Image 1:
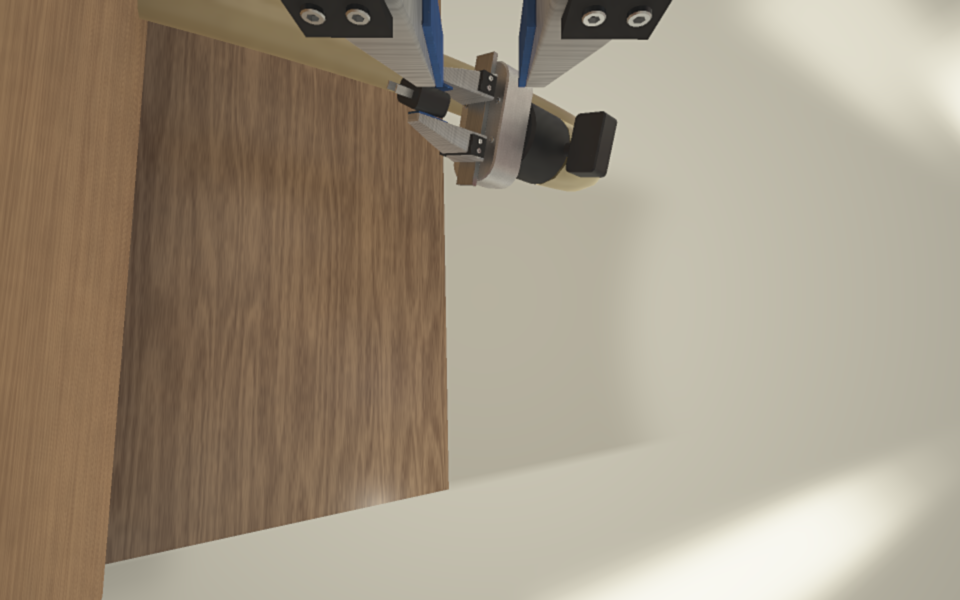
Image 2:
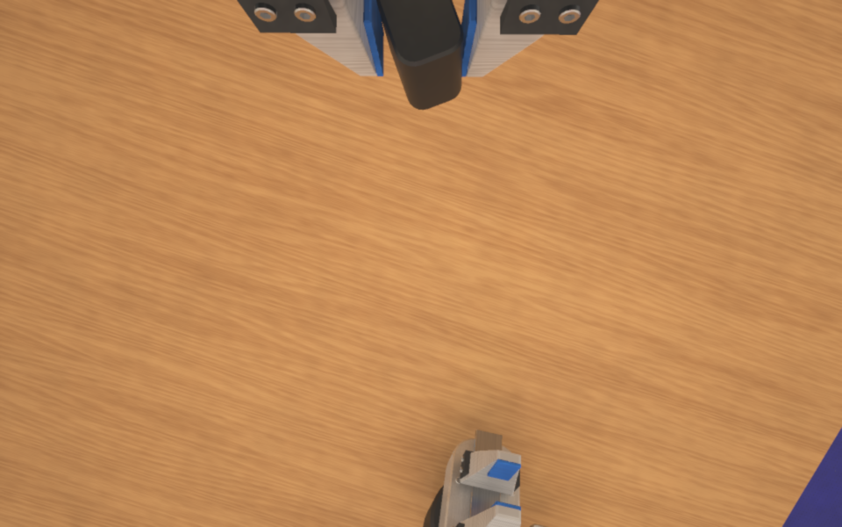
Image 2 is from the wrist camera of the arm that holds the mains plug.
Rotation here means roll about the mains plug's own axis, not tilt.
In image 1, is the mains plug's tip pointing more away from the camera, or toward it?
toward
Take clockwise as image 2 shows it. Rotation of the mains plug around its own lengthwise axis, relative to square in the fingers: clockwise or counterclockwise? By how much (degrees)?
counterclockwise, 20°
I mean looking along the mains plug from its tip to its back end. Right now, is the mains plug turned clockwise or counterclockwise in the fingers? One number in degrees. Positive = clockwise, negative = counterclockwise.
20
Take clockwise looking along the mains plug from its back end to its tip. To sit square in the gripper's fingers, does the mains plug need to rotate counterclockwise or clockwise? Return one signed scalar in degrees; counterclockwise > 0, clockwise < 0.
-20
